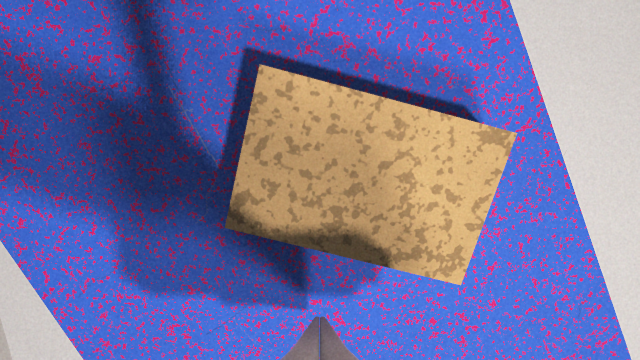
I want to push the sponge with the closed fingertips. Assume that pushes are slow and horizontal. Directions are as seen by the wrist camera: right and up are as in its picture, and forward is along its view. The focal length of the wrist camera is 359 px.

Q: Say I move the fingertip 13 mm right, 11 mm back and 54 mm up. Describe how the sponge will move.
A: It slides along with almost no turn.
